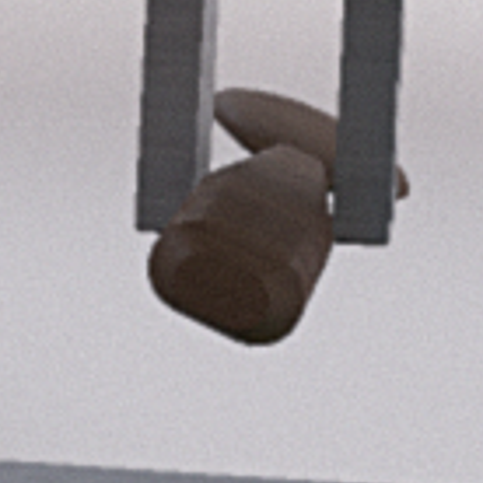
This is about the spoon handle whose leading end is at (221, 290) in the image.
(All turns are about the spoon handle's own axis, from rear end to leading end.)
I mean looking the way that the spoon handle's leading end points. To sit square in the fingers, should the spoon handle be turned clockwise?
Yes
